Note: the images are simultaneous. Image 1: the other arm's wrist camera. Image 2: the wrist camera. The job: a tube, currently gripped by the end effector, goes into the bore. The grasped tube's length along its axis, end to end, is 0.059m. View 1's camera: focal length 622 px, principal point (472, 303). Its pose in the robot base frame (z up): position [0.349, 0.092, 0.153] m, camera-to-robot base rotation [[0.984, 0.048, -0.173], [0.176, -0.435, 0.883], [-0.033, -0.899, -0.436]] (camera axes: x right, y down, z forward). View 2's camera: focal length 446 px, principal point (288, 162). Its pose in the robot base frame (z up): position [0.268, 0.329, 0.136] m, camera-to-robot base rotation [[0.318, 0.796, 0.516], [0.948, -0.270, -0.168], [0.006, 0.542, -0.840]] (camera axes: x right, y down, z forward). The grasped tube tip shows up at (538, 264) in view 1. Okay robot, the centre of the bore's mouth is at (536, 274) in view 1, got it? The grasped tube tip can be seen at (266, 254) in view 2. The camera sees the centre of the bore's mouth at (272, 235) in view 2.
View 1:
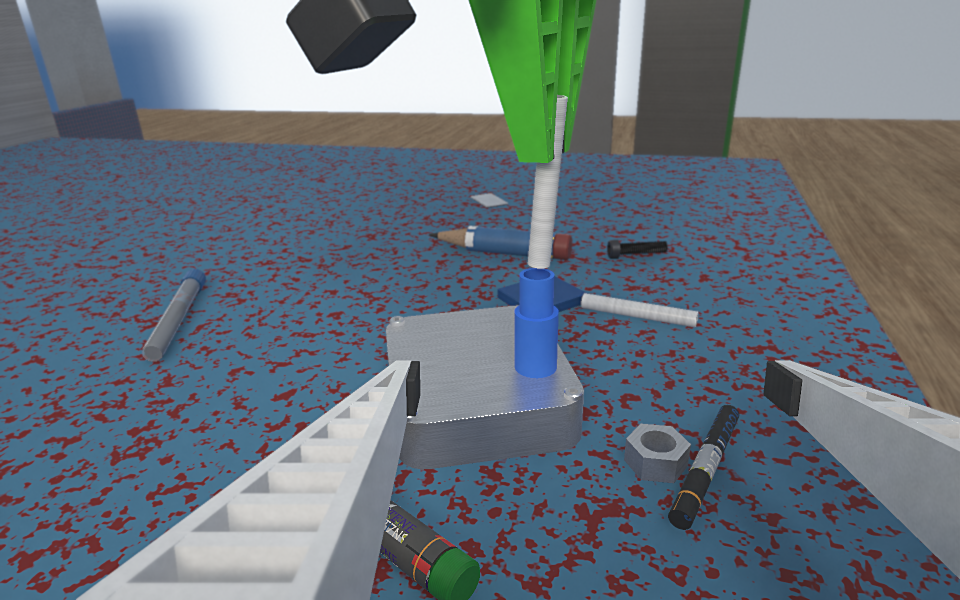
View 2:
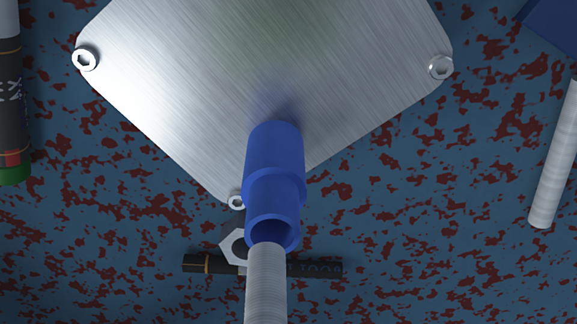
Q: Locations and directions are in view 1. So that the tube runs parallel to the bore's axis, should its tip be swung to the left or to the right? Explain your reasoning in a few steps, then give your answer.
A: Tip at (538, 264)
30 mm back along its center line: (546, 183)
If it were straight, that would be at (539, 183)
The difference has a component of 6.6 px to the right
At about 2.92 px/mm, that's 6.6 / 2.92 = 2.3 mm
Its tail end leans asin(2.3 / 30) = 4° that way, so its tip points to the left
Final answer: right
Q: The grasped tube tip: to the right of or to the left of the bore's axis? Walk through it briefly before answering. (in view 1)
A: Tip at (538, 264), bore at (536, 274)
Gap along the axis ≈ 4.8 mm
Pushed straight in, it lands at (538, 276)
Its miss has a component of 1.7 px to the right
Scale that way ≈ 2.71 px/mm
Offset = 1.7 / 2.71 = 0.6 mm
Final answer: right
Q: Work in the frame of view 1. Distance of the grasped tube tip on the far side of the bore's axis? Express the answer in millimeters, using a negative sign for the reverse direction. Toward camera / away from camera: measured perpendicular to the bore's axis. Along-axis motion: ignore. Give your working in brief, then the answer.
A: View 1: tip at (538, 264), bore at (536, 274)
View 2: tip at (266, 254), bore at (272, 235)
Let g be the gap along the axis, d the offset away from view 1's camera, and s the offset to the right in view 1
s ≈ 0.6 mm
In view 1 it looks 3.8 mm out along the axis: 0.92 g + 0.4 d = 3.8
In view 2 it looks -1.0 mm across the axis (right is positive): 0.9 d + 0.43 s = -1.0
Solving: g = 4.7 mm, d = -1.4 mm
Final answer: -1.4
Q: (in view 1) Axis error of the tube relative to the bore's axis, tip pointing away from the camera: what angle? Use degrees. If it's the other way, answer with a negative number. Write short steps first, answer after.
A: If it were straight, the tube would be seen about 68° from end-on
It's seen about 67° from end-on
Its tail end leans 68 - 67 = 1° nearer to the camera, so its tip points further from the camera
Final answer: 1
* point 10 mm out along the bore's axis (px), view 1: (537, 249)
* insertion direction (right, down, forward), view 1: [0.03, 0.90, 0.44]
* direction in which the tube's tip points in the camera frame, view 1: [-0.04, 0.89, 0.45]
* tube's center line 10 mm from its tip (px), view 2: (266, 293)
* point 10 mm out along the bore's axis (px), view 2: (271, 268)
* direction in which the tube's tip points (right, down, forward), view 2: [-0.02, -0.60, 0.80]
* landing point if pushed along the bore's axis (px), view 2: (267, 239)
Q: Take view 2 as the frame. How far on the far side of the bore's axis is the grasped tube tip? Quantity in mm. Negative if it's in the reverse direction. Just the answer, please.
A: 1.2
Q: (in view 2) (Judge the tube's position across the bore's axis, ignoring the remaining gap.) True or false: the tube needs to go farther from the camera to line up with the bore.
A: False
